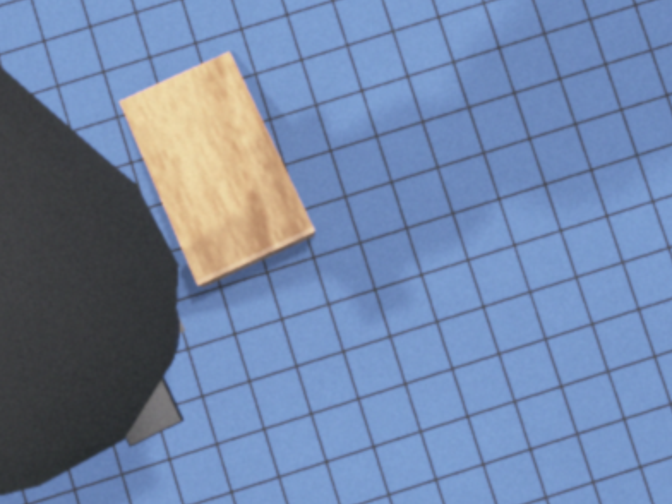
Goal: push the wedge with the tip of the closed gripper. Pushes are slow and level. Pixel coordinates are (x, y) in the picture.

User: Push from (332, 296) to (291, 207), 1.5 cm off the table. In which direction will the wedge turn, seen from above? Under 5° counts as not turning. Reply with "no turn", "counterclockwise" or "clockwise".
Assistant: counterclockwise
